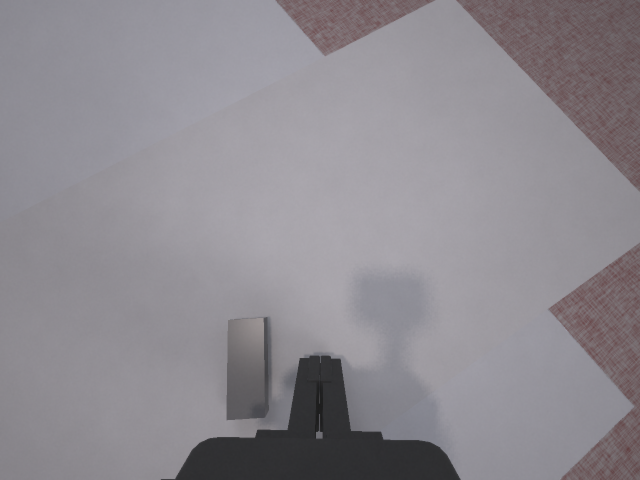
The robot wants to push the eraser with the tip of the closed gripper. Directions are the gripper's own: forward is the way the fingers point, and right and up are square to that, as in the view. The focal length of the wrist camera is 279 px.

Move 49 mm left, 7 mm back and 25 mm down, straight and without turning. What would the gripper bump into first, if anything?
The eraser
